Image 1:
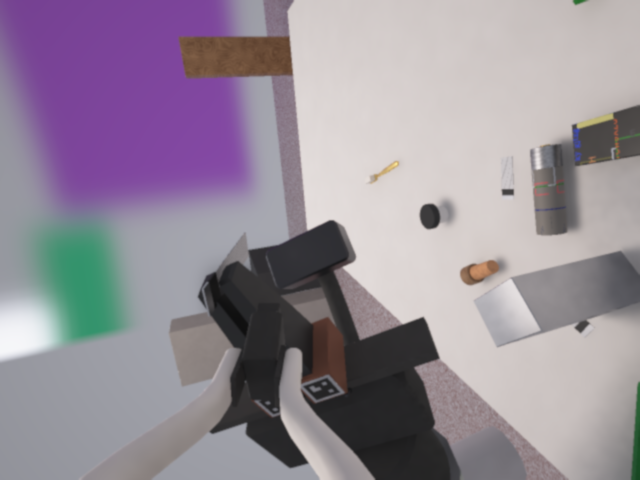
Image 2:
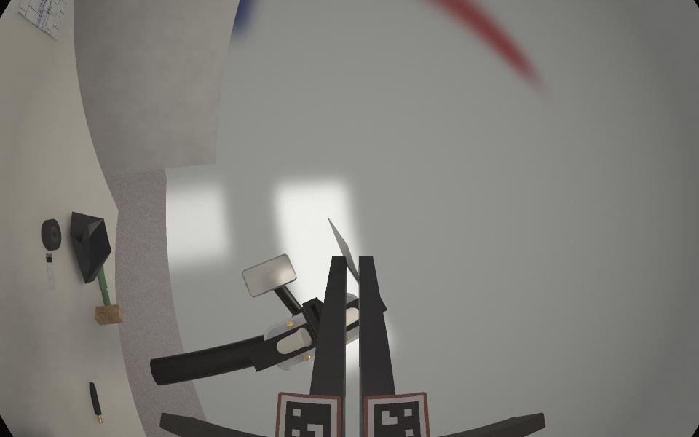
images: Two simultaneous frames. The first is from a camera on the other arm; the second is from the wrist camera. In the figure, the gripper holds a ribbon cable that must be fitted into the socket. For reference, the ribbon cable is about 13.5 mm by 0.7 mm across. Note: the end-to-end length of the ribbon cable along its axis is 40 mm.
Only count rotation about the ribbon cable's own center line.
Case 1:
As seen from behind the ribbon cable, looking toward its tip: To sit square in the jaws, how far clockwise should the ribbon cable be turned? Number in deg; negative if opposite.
30.0
